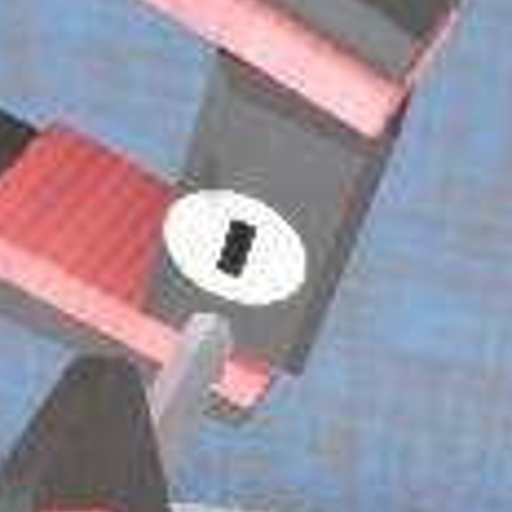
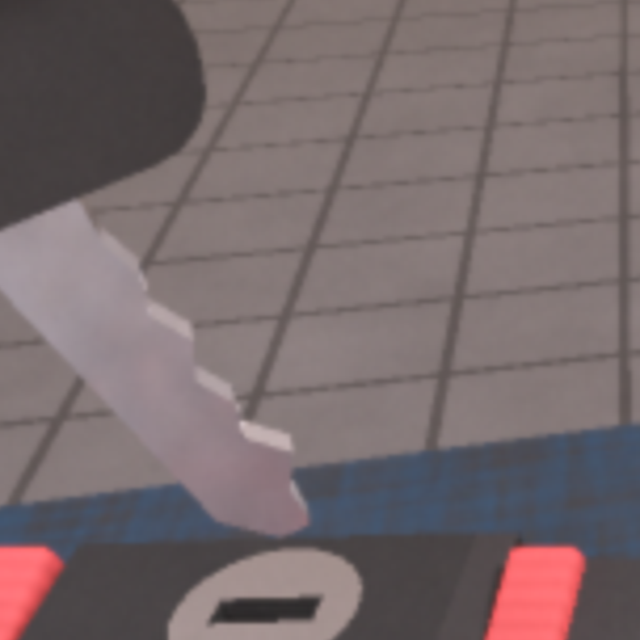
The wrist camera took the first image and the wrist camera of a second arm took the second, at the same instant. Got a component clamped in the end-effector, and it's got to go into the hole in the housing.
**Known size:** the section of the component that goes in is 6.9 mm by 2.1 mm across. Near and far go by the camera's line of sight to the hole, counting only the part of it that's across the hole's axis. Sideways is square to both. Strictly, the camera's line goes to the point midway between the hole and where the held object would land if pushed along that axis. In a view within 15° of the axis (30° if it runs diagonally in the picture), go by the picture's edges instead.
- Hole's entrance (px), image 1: (236, 248)
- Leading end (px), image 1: (220, 331)
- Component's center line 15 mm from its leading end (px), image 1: (176, 411)
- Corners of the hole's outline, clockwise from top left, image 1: (232, 214), (259, 226), (240, 280), (213, 269)
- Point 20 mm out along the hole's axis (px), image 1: (183, 383)
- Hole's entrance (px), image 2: (266, 610)
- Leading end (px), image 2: (294, 521)
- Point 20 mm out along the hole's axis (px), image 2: (122, 375)
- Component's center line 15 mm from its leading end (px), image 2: (141, 347)
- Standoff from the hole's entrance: 7.1 mm
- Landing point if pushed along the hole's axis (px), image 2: (336, 596)
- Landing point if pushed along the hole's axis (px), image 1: (237, 286)

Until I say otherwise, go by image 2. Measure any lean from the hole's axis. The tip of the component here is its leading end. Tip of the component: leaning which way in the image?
Right

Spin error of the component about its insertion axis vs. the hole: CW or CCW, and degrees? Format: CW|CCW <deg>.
CCW 24

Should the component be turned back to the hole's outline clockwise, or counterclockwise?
clockwise
